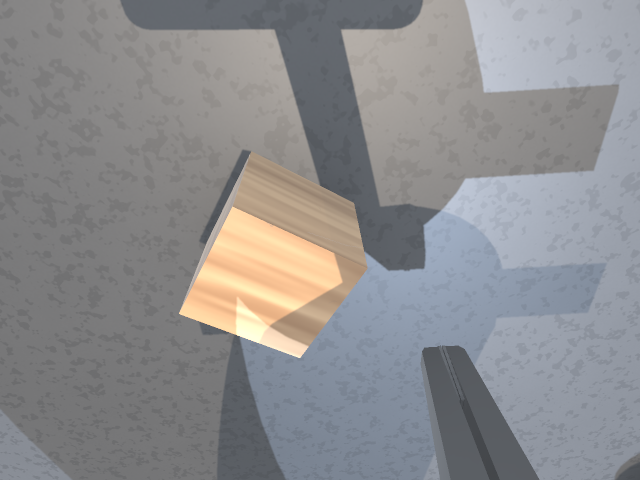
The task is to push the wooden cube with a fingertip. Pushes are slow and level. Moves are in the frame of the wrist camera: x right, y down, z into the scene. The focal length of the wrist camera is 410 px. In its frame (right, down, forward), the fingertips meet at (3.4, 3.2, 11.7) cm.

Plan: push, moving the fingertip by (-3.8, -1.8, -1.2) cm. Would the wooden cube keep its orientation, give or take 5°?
Yes

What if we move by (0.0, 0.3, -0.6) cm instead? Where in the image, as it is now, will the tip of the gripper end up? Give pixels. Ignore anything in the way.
(447, 368)
